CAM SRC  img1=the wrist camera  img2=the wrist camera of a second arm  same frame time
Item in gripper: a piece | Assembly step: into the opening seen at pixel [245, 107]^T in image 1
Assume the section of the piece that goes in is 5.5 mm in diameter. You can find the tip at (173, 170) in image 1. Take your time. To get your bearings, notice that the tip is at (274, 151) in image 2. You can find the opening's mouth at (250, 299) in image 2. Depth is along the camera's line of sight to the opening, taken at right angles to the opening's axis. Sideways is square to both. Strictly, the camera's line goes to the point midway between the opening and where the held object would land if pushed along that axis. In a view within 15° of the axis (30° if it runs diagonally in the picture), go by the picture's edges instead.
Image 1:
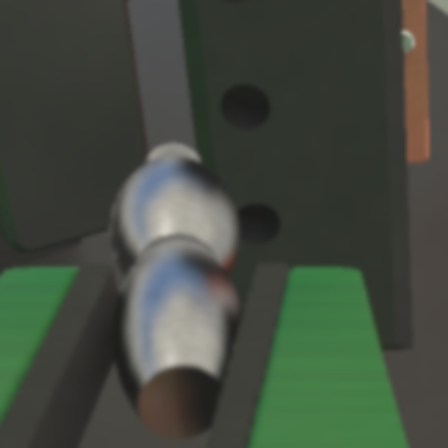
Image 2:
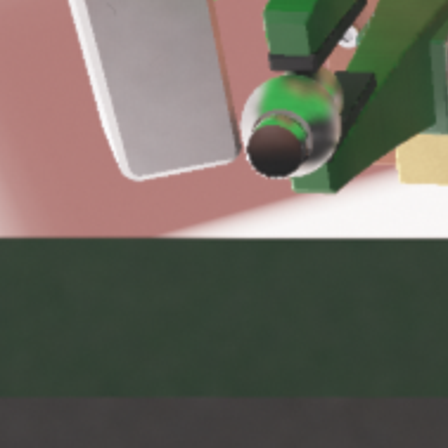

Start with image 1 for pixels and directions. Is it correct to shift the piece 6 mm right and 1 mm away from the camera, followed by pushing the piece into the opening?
Not yet. Swing the piece's tail end 6° left and 9° away from the camera, pivoting on its tip. Then make that move, and push it straight in.
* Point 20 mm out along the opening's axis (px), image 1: (231, 180)
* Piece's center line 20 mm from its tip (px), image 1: (176, 241)
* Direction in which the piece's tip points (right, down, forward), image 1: [-0.27, -0.32, 0.91]
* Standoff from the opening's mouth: 22 mm
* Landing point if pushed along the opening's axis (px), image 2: (212, 241)
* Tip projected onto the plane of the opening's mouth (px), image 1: (197, 90)
